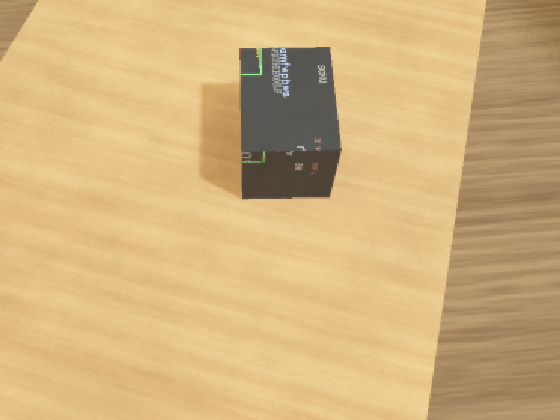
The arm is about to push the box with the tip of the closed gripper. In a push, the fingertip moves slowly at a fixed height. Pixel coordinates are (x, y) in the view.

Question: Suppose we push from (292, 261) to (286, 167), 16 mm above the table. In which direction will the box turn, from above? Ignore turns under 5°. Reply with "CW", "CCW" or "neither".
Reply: neither
